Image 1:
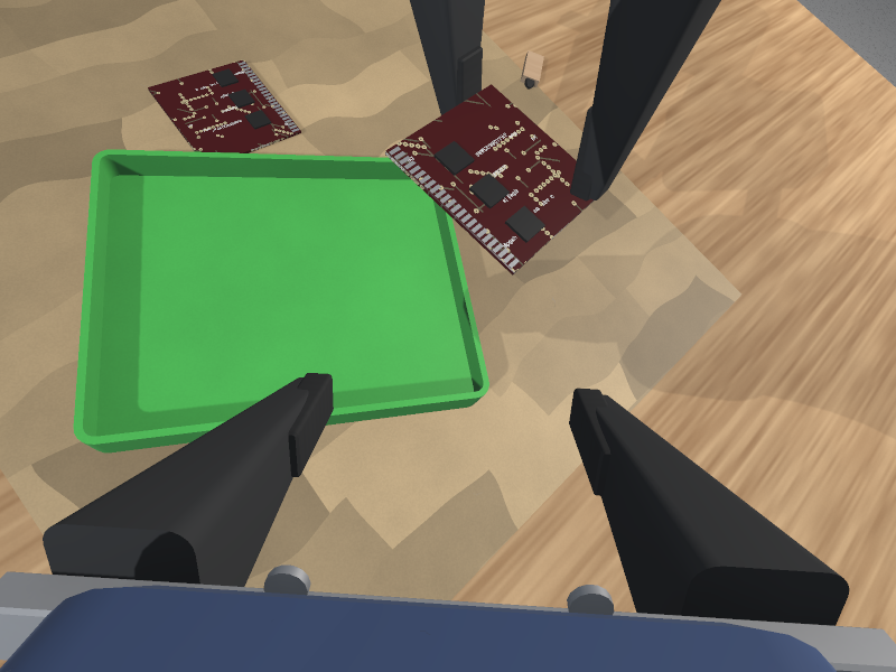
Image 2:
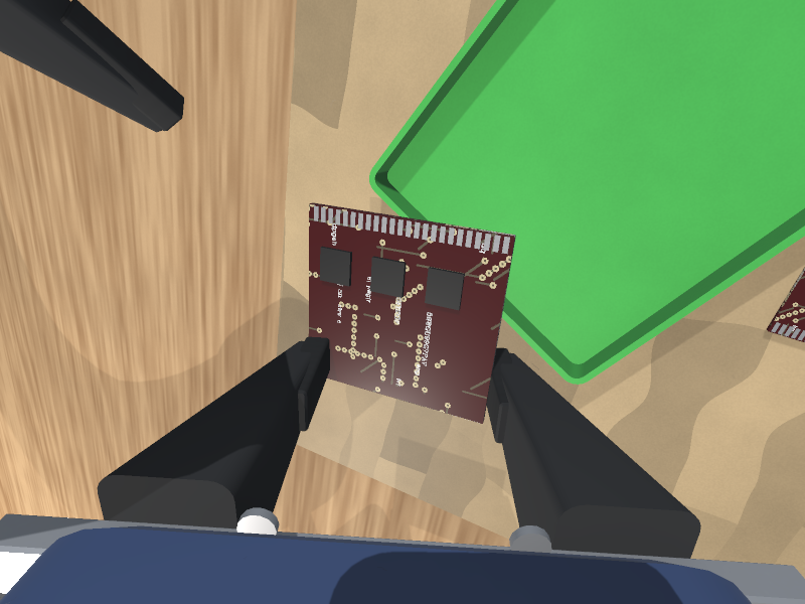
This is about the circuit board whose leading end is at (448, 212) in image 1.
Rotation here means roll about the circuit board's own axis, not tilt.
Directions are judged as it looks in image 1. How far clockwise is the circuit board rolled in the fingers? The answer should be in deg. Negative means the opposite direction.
20
